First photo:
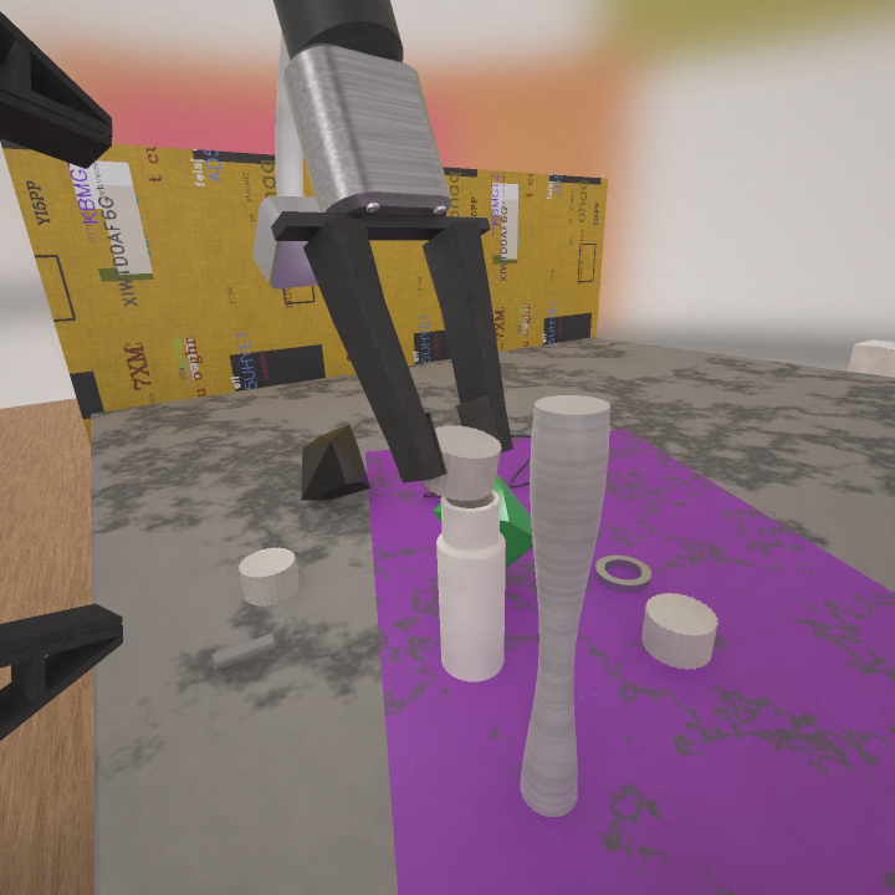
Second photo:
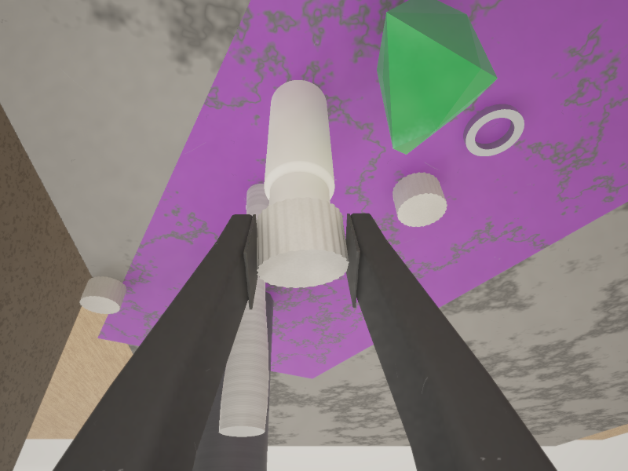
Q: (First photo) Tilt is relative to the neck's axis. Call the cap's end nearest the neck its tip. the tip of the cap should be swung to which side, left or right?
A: right
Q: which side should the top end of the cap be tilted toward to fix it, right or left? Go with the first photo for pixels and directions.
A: left
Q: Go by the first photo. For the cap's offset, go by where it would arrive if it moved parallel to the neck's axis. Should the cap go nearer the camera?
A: Yes
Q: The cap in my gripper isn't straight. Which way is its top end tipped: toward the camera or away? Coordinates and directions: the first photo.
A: Toward the camera.
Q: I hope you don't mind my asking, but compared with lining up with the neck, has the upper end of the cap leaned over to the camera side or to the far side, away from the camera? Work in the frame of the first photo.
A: Camera side
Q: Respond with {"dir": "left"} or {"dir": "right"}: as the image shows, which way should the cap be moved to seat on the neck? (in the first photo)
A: {"dir": "right"}
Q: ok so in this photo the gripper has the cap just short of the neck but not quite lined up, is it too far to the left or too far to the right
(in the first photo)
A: too far to the left
